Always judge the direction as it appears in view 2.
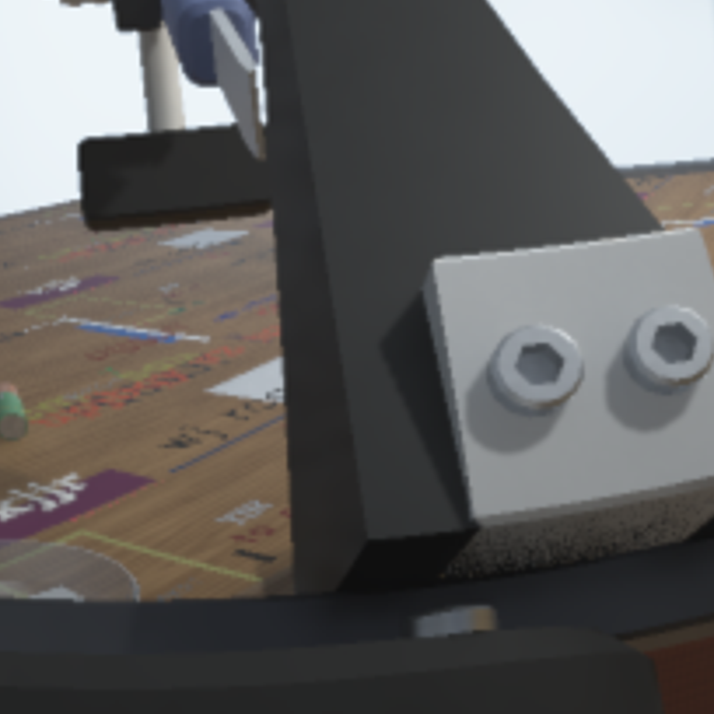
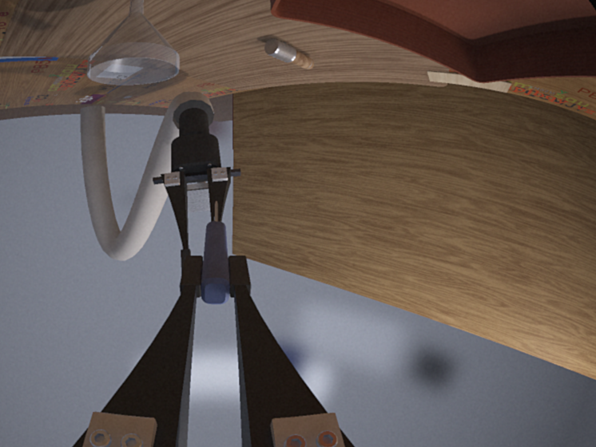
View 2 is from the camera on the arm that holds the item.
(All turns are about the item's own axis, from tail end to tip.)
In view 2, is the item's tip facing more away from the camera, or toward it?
Away
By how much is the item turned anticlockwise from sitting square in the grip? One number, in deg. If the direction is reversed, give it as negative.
-2
